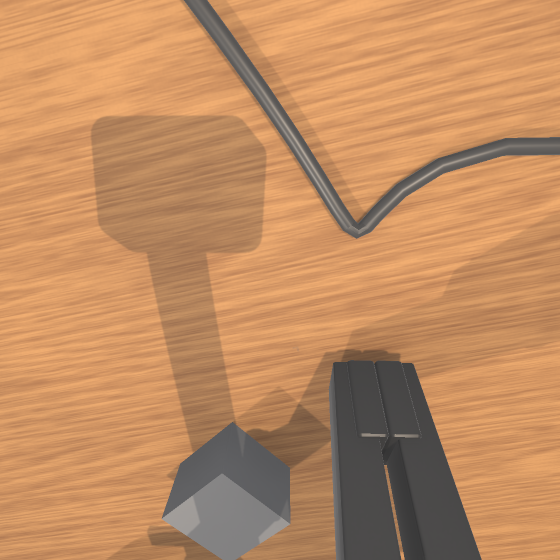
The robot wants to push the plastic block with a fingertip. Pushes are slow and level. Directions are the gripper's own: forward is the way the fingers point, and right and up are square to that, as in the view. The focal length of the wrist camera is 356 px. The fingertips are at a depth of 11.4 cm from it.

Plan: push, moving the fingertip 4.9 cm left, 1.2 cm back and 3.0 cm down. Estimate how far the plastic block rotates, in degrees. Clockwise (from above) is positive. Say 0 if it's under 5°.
-46

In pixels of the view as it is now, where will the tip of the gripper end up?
[221, 452]

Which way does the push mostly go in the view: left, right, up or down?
left
